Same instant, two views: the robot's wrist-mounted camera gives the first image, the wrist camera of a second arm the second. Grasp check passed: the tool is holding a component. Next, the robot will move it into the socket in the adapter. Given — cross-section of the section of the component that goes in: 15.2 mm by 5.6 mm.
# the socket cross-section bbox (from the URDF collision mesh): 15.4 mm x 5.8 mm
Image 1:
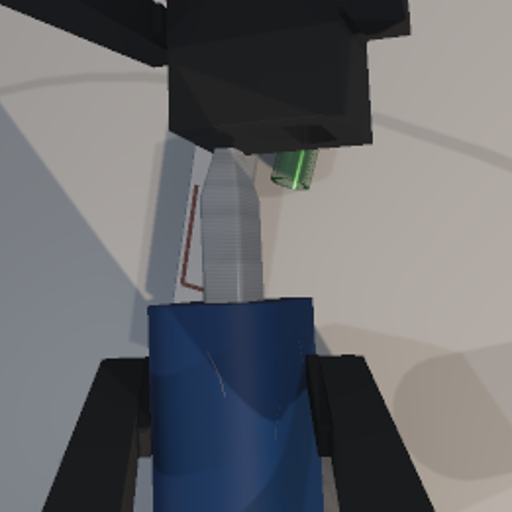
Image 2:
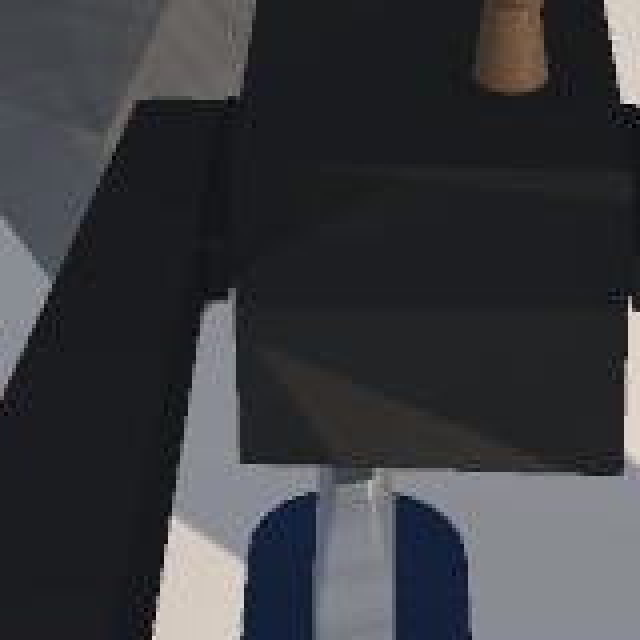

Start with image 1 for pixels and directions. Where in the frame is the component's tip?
(229, 150)
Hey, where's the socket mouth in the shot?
(310, 134)
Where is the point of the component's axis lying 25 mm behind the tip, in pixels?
(236, 321)
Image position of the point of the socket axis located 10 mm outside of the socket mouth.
(314, 199)
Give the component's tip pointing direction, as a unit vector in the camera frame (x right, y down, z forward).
[-0.03, -0.99, 0.15]
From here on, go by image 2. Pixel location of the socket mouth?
(506, 361)
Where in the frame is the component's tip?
(354, 447)
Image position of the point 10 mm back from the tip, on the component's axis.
(354, 556)
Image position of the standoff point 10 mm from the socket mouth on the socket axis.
(504, 474)
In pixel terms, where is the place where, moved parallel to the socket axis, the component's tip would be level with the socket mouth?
(353, 416)
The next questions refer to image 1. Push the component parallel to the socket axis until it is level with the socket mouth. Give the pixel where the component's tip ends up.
(229, 133)
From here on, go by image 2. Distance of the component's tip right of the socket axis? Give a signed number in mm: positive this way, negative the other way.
-10.9
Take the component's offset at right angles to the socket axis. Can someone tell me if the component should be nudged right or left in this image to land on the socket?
It should be nudged right.
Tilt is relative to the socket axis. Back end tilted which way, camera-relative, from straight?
Away from the camera.
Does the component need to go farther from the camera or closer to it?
Farther from the camera, by 6.5 mm.
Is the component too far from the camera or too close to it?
Too close to the camera, by 6.5 mm.
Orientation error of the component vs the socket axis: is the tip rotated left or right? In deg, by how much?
1 deg right
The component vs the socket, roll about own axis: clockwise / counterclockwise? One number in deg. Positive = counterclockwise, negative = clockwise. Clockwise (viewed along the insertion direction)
-1
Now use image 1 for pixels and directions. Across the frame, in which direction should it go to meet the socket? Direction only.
right
